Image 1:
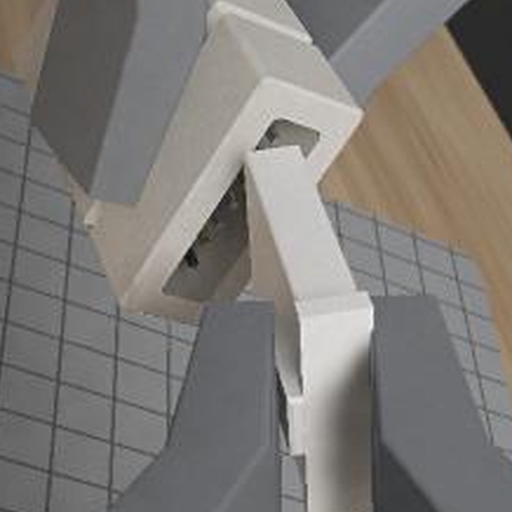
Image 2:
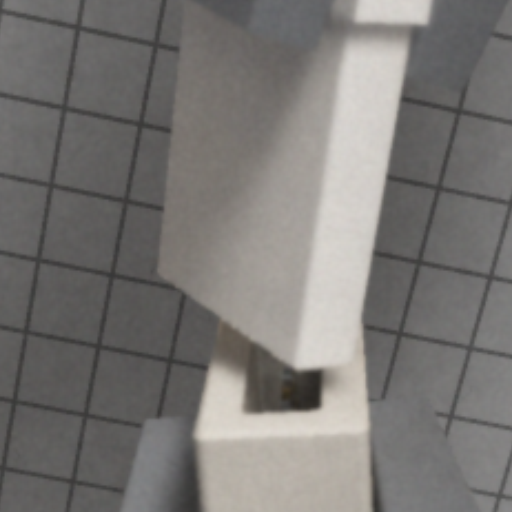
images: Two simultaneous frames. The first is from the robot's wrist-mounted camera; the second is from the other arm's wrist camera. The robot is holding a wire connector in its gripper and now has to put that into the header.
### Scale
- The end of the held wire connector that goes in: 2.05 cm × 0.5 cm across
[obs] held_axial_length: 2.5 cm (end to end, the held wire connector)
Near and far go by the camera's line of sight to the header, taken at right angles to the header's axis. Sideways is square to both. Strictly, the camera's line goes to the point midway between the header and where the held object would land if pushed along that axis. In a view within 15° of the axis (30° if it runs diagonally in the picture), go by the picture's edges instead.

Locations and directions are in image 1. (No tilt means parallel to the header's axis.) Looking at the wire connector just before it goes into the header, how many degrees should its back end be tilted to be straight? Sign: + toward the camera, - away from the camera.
-10°
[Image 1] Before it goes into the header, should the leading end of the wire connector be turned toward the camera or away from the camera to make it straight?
toward
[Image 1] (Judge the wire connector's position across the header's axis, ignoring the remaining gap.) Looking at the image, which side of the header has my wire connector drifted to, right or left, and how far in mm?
Right, 1.7 mm
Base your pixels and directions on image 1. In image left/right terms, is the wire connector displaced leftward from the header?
No
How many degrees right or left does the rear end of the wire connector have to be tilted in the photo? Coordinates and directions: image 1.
6° right.
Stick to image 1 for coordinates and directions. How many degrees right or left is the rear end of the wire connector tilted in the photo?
6° left.
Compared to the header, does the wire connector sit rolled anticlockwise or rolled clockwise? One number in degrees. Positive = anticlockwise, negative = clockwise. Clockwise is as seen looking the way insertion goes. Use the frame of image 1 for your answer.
+35
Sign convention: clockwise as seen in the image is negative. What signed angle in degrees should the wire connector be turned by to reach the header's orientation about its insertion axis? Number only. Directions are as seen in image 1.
-35
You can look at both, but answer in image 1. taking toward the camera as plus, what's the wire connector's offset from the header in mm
-1.9 mm
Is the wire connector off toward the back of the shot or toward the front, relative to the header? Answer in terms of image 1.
Toward the back
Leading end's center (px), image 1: (276, 243)
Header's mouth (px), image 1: (239, 215)
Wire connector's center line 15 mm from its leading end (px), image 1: (311, 343)
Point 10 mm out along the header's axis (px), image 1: (277, 285)
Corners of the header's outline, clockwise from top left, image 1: (275, 115), (324, 132), (206, 304), (159, 293)
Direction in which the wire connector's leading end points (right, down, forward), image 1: [-0.18, -0.64, 0.75]
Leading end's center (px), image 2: (248, 317)
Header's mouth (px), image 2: (285, 359)
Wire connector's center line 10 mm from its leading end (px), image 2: (266, 185)
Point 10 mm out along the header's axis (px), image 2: (277, 229)
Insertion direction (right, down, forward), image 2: [0.09, 0.90, 0.43]
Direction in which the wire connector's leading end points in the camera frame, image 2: [-0.11, 0.89, 0.45]
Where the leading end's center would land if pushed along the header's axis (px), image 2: (251, 362)
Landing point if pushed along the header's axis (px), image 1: (262, 219)
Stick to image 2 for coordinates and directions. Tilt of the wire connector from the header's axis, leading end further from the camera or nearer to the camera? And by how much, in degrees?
1° further
